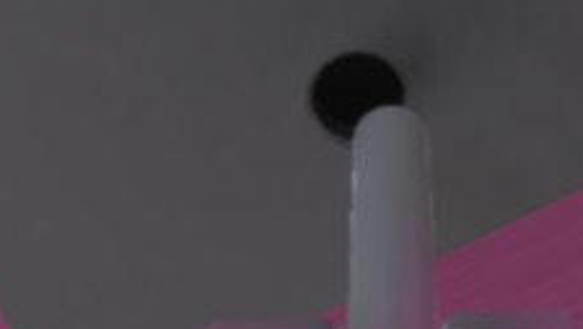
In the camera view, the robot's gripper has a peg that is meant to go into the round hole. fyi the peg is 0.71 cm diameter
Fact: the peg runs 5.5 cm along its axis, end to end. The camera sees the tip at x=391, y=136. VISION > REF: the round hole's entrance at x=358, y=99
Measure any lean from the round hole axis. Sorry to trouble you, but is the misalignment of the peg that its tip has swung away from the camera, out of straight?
No

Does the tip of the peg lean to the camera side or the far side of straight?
It leans to the camera side, by 3°.

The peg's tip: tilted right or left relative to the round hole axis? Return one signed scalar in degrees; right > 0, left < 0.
0

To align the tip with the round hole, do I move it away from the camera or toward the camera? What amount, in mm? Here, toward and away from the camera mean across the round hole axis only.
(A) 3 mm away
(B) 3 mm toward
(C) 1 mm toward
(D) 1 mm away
C

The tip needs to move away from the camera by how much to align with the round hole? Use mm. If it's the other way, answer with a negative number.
-1

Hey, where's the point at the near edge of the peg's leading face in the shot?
x=391, y=109

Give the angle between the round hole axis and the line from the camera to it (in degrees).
23°

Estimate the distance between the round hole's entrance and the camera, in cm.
17.6 cm

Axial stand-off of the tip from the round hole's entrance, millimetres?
7 mm

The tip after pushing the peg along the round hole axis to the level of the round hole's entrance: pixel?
x=390, y=109

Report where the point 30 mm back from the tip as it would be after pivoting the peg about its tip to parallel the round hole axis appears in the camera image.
x=395, y=288
